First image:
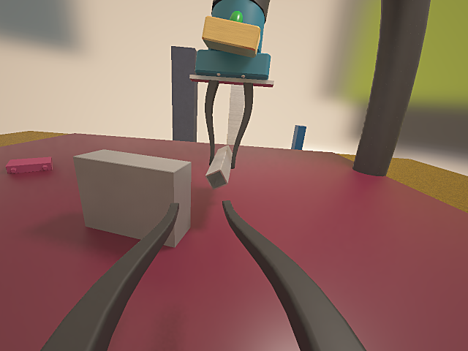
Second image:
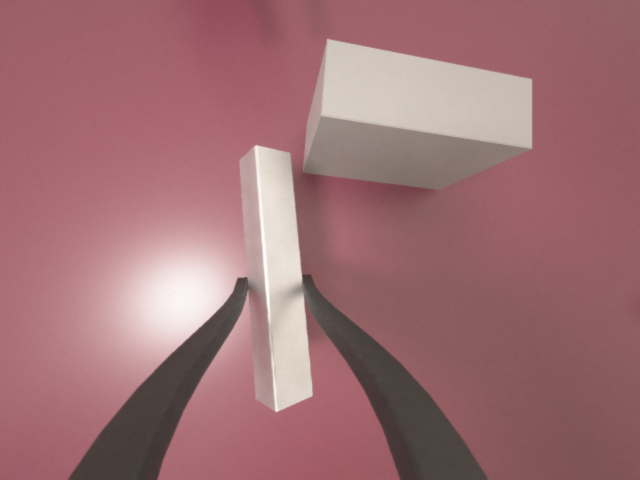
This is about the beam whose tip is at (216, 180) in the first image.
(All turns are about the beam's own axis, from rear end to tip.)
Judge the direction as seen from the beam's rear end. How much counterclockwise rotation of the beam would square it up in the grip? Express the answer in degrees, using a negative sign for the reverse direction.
30
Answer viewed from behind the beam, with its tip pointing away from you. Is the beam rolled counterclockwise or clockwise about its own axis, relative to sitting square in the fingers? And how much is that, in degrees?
Clockwise, 30 degrees
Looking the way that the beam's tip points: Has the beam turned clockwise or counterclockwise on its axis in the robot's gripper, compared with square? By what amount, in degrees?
Clockwise, 30 degrees
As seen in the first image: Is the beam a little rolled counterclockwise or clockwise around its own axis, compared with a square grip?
Counterclockwise
